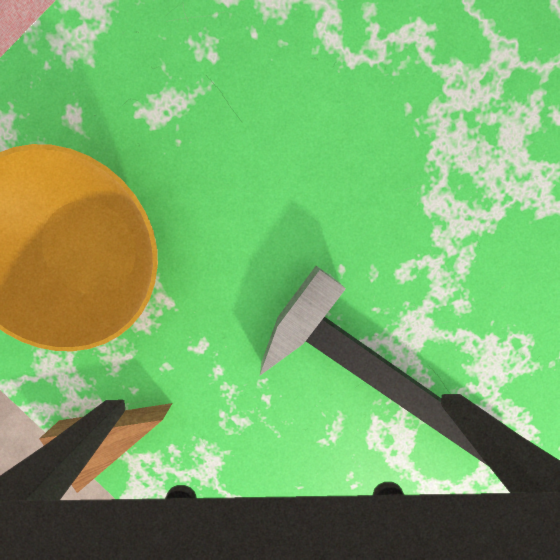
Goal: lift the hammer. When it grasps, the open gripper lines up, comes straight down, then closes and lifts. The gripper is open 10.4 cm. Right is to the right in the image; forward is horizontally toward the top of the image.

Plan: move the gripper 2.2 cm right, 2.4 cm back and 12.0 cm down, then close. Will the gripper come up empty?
Yes.

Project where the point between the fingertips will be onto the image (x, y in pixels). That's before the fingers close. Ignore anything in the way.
[311, 337]

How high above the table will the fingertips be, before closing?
3.0 cm
